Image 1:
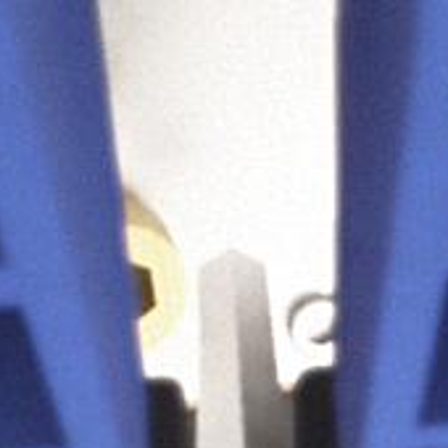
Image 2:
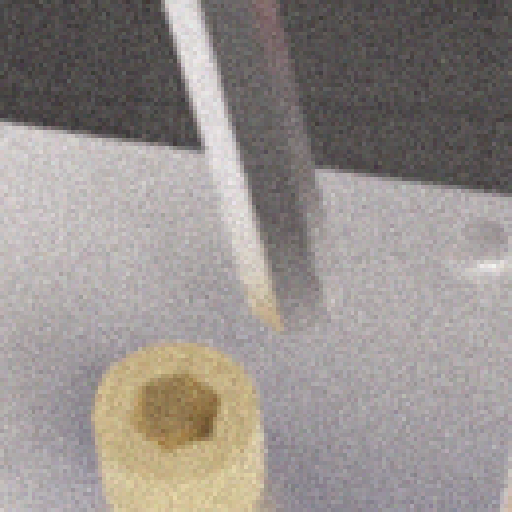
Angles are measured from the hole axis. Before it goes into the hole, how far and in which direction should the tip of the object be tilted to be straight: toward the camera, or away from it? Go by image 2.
4° away from the camera

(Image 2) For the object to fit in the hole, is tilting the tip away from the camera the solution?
Yes

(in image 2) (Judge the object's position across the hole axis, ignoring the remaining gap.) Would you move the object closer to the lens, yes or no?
Yes

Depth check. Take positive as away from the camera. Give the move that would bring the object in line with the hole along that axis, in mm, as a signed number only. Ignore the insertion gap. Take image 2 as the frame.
-1

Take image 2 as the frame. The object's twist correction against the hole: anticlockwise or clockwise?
The twist correction is anticlockwise.

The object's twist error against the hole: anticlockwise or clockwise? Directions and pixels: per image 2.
The twist error is clockwise.

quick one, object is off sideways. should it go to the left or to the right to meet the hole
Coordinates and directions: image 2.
to the left

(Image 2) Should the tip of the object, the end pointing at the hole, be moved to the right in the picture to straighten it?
No
